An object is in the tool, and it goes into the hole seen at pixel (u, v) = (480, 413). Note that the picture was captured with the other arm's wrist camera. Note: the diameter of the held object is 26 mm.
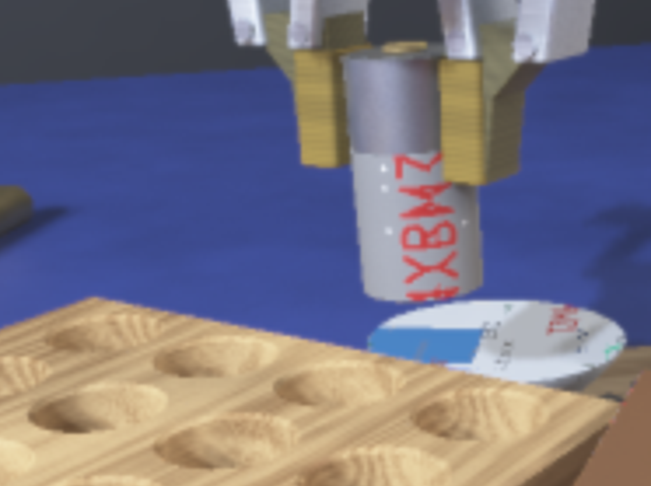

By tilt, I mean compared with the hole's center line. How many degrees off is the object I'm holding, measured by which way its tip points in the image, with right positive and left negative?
2°
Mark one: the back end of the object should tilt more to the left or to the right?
right
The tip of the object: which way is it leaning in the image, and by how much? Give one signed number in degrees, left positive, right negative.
-2°
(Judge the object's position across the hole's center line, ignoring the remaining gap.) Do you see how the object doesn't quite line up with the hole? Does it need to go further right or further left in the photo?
It needs to go further right.
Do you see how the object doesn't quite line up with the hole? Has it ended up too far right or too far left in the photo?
It's ended up too far left.
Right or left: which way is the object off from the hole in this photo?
It's off to the left.
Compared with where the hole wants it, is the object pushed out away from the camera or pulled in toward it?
Pushed out
